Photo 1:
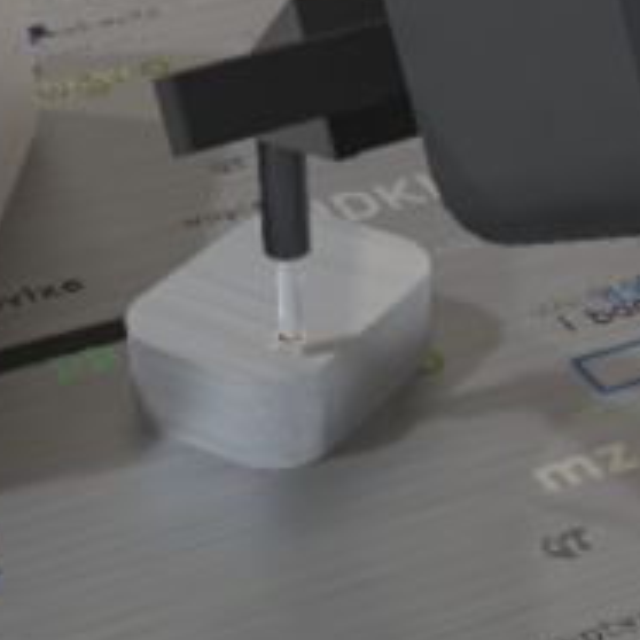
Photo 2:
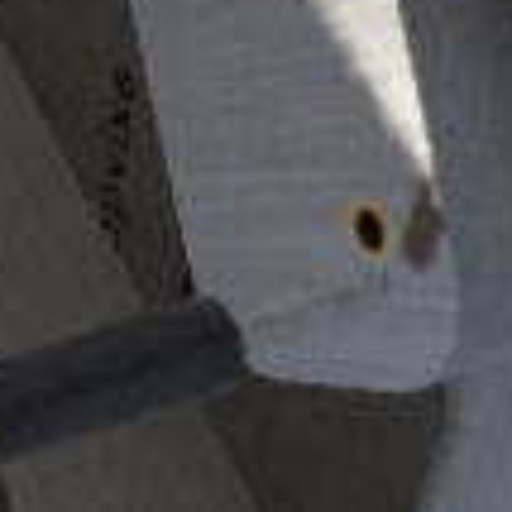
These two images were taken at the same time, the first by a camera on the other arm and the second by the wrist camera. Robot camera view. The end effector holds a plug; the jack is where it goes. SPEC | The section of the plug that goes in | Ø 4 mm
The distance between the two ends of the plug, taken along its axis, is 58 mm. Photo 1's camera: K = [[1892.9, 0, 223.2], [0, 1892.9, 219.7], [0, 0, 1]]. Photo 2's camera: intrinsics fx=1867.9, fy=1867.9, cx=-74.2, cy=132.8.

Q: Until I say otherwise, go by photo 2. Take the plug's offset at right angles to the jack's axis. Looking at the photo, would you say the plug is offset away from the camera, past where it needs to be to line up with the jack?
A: No
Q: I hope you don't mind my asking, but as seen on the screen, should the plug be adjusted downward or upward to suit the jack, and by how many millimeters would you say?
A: Upward, 5 mm
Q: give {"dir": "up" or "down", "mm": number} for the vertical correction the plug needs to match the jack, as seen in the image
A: {"dir": "up", "mm": 5}
